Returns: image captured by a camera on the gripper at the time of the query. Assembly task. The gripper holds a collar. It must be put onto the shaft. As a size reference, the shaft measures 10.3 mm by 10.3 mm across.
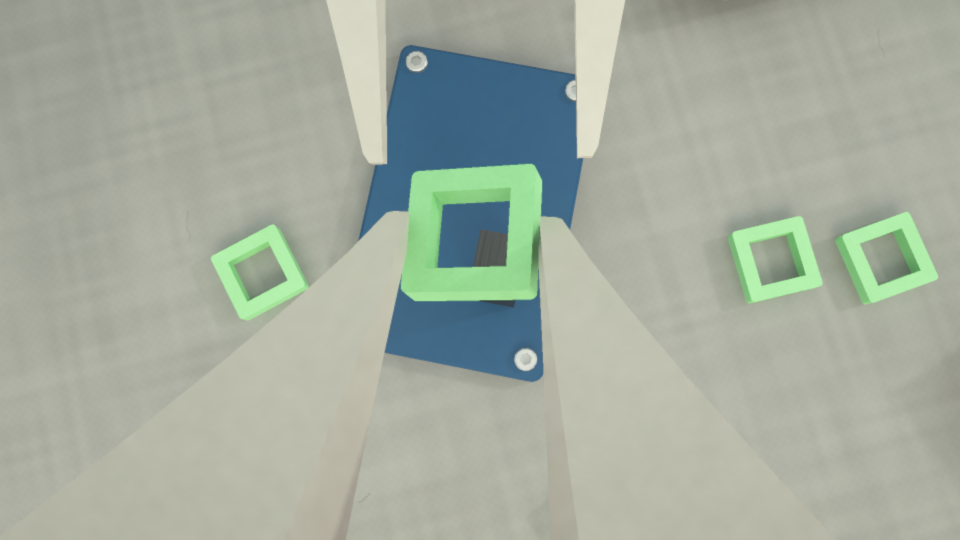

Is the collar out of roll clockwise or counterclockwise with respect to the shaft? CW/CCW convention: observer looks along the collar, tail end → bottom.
Counterclockwise
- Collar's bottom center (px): (477, 239)

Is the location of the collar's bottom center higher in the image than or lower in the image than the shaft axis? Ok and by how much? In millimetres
4.7 mm lower
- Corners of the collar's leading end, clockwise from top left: (423, 184), (542, 177), (537, 299), (411, 301)
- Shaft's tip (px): (499, 256)

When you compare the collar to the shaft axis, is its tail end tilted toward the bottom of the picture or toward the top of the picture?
Up

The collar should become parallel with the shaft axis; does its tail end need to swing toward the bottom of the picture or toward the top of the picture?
Down

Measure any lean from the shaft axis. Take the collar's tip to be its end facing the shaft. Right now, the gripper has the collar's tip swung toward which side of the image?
Right

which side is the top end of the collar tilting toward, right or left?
left
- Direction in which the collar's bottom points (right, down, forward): [0.28, 0.32, 0.91]
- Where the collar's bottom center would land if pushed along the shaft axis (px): (482, 279)
